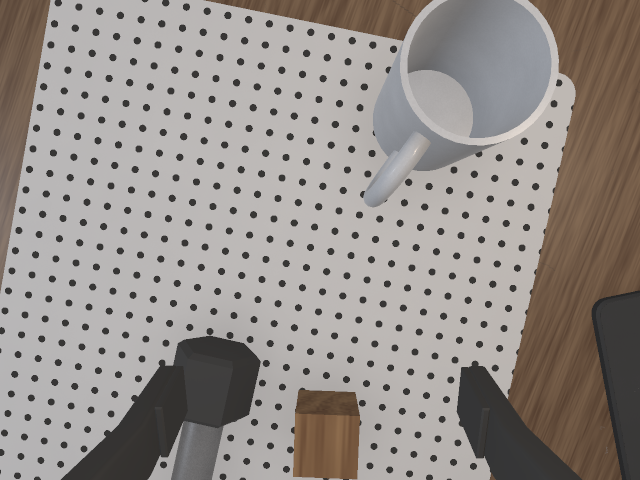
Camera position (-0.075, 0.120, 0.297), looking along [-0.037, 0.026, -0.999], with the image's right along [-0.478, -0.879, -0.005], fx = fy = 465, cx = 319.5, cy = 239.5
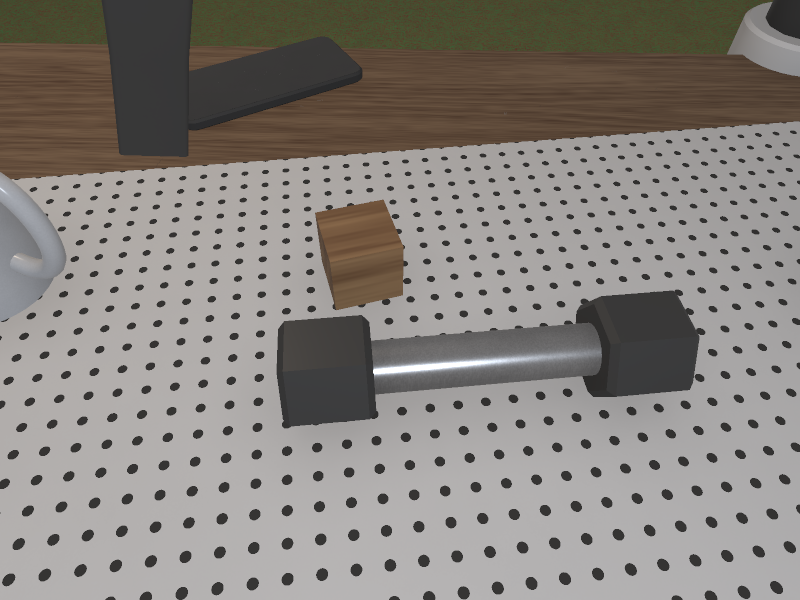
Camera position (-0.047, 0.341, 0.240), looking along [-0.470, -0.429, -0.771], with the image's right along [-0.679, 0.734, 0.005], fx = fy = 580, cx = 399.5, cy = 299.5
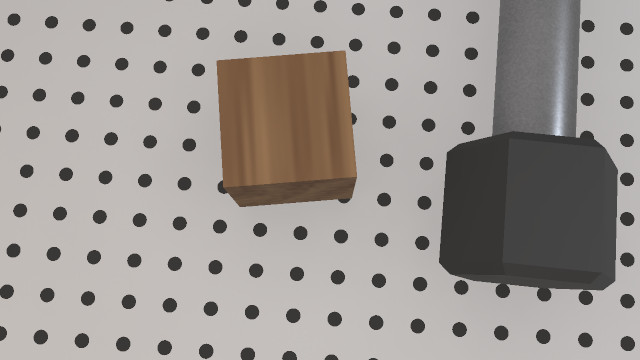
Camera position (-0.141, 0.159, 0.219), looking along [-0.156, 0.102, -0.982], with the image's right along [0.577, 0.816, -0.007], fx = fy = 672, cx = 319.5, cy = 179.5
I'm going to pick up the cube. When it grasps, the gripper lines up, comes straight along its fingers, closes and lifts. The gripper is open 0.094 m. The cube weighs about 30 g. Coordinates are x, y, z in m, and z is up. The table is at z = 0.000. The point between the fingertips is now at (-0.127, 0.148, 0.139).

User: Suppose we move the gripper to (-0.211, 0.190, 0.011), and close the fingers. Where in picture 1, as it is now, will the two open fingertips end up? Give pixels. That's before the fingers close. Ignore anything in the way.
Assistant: (253, 461) and (403, 461)

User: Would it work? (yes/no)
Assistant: yes
